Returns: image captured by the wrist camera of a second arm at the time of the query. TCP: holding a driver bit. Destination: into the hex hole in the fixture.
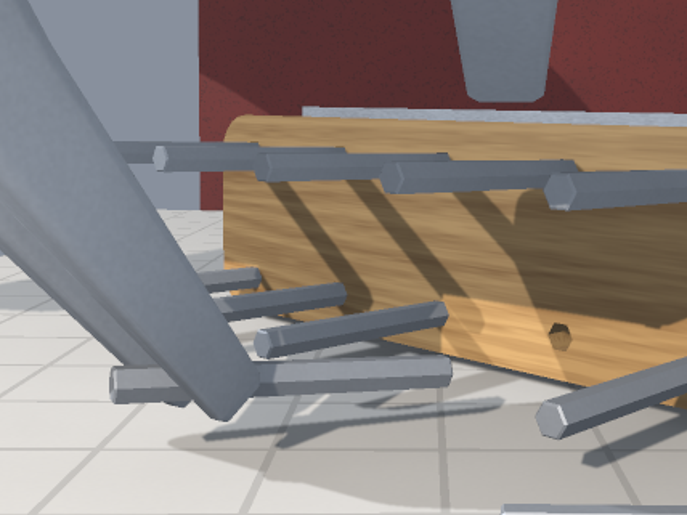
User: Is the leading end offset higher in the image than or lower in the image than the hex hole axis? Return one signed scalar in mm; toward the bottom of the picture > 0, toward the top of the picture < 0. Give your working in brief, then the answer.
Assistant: Leading end at [446, 370], hex hole at [560, 337]
Gap along the axis ≈ 30.3 mm
Pushed straight in, it lands at [564, 342]
Its miss has a component of 6.0 px toward the bottom of the picture
Scale that way ≈ 5.66 px/mm
Offset = 6.0 / 5.66 = 1.1 mm
=> +1.1
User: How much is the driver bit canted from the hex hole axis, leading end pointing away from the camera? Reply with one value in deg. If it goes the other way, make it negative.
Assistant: -19
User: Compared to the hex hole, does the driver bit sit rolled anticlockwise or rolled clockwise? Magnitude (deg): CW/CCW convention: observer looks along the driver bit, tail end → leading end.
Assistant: anticlockwise, 1°
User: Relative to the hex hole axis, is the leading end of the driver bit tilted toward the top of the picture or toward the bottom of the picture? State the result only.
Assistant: down
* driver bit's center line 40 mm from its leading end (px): [176, 382]
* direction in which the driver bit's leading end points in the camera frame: [0.87, 0.02, 0.50]
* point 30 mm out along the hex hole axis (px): [443, 364]
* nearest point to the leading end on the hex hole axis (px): [442, 364]
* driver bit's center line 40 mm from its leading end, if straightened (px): [222, 425]
